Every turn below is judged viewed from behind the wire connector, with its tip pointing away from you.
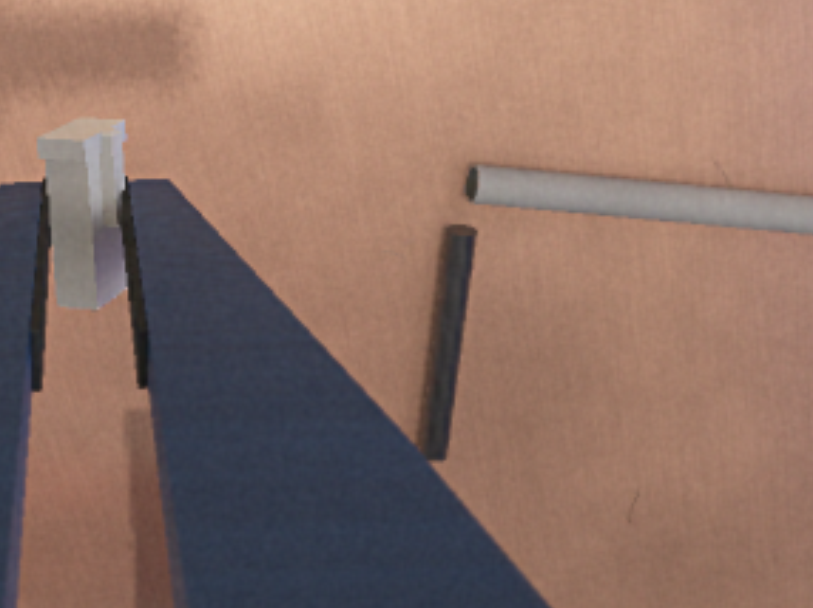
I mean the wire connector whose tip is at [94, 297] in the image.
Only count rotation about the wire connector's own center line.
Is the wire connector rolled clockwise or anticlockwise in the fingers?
clockwise
